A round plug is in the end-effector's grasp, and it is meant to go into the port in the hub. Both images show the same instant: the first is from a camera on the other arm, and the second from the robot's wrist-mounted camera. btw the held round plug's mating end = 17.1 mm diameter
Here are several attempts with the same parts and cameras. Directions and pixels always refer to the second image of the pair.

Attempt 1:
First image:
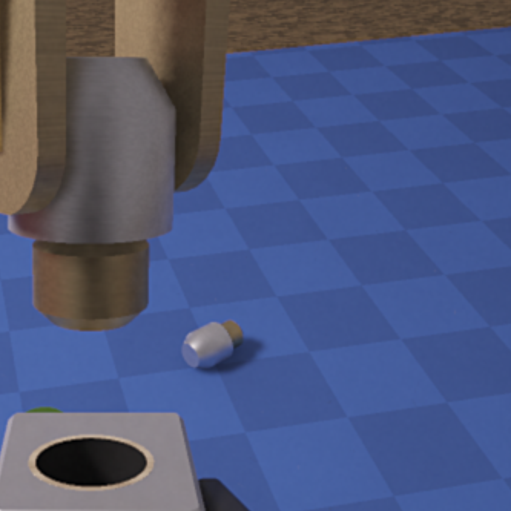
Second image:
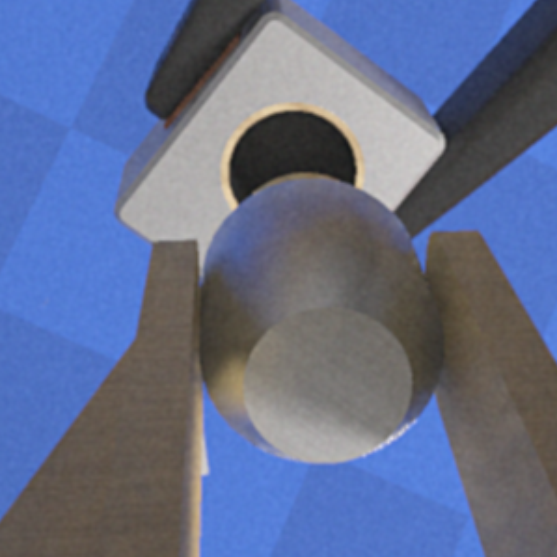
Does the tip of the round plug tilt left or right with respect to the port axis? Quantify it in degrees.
0.0°
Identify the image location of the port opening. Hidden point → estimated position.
(292,172)
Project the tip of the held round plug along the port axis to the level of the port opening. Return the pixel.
(292,172)

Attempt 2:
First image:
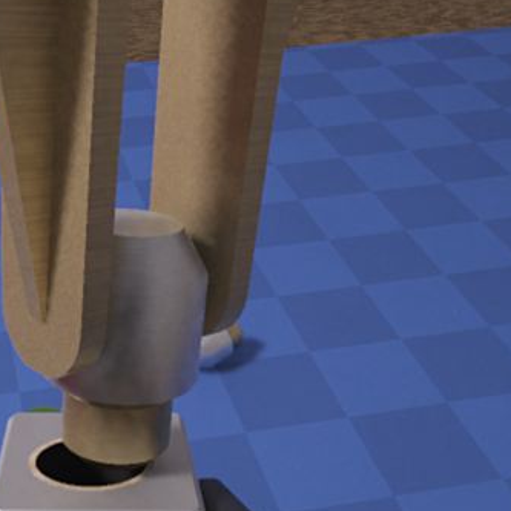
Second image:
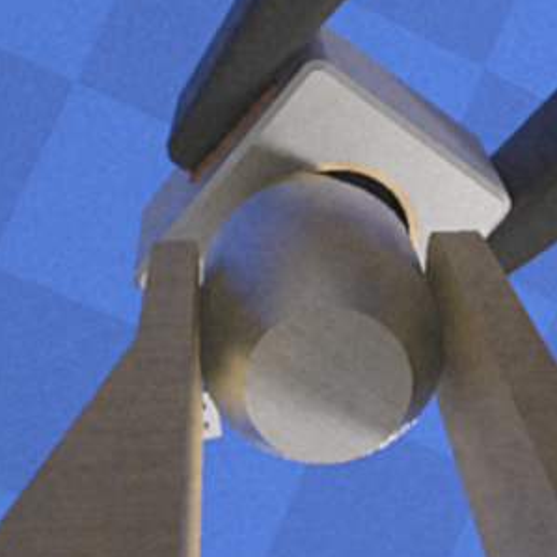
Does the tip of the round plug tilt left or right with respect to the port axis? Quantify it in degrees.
Left, 0.8°
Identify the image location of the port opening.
(336,237)
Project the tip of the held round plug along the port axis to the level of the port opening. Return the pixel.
(302,231)

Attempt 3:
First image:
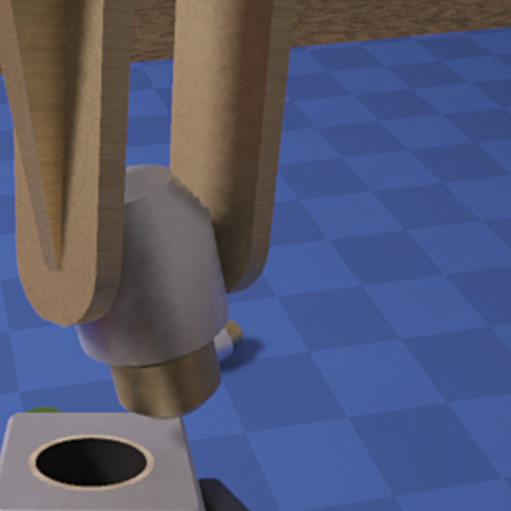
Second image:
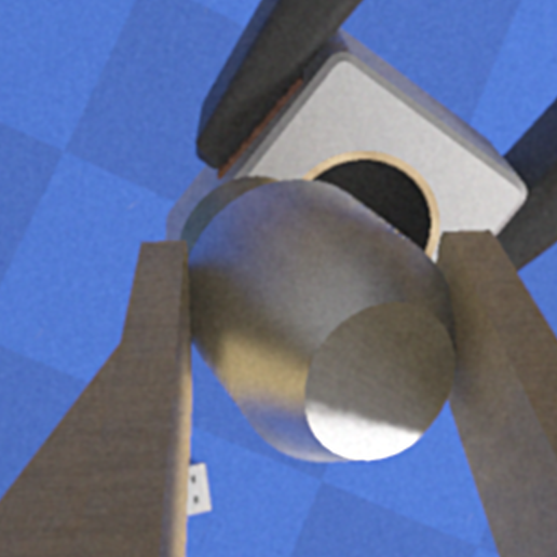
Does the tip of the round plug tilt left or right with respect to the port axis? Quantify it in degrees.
Left, 17.1°
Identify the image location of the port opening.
(361,226)
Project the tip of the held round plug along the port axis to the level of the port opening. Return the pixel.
(237,216)

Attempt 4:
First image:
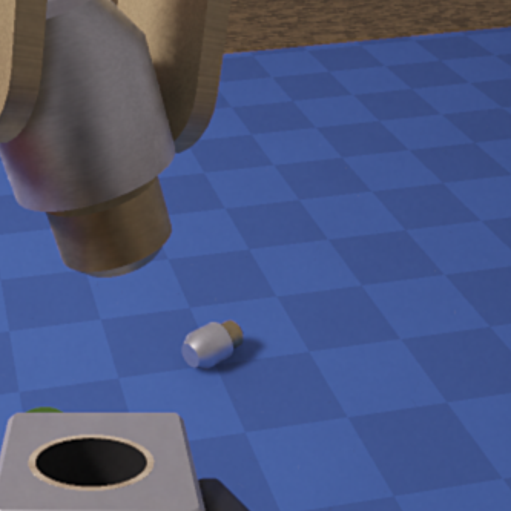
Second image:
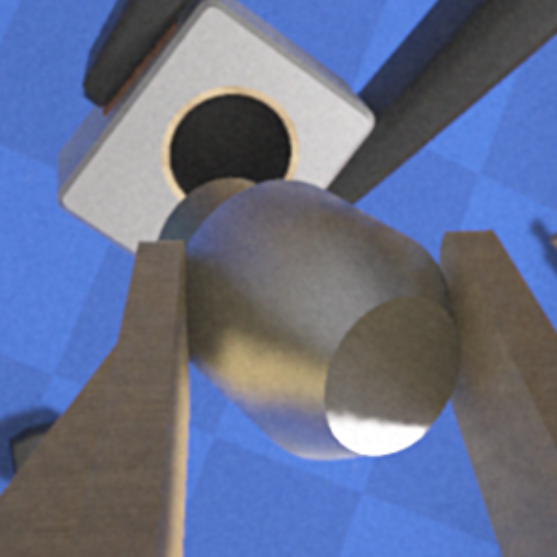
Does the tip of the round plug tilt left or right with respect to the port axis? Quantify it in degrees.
Left, 20.0°
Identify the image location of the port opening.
(230,153)
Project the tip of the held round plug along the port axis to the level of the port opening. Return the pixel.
(187,158)
